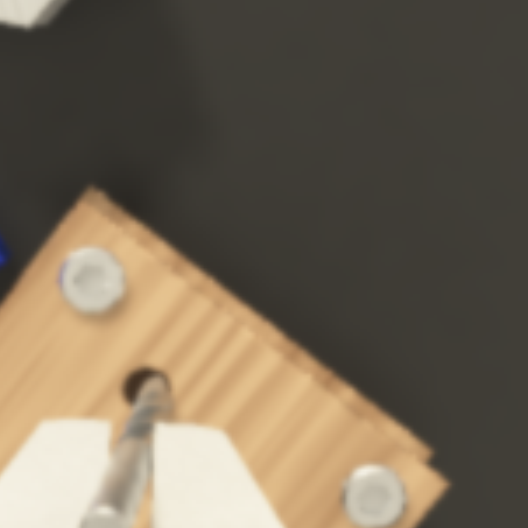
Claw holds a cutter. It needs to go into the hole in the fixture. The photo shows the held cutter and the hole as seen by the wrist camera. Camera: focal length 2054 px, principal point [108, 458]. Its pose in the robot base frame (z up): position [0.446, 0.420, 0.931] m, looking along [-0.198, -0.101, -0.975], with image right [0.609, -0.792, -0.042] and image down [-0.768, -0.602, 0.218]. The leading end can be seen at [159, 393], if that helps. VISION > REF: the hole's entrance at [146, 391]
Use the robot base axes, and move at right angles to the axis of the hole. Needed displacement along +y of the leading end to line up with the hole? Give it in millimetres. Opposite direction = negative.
1

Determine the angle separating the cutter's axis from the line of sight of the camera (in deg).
10

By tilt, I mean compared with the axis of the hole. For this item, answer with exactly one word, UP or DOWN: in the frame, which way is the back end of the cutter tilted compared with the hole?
UP

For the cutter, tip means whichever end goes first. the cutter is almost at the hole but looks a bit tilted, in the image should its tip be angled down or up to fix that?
its tip should be angled up.

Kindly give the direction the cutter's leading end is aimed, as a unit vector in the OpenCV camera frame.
[0.09, -0.19, 0.98]

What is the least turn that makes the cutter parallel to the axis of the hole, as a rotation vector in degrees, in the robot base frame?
[3, 0, 0]

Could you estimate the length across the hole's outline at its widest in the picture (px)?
48

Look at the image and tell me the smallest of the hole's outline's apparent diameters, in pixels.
46

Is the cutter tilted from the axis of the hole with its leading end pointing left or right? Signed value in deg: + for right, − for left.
3

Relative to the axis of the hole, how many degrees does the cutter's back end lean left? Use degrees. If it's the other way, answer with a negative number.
3

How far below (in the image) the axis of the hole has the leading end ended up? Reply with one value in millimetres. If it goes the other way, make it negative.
0

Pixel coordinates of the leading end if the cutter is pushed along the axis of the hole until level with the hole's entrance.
[159, 391]

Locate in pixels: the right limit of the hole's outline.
[170, 391]

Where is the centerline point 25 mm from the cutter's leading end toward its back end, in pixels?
[141, 438]

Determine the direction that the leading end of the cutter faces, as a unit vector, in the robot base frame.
[0.01, -0.05, -1.00]

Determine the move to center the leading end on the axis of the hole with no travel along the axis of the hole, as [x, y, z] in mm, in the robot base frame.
[-0.8, 1.0, 0.0]
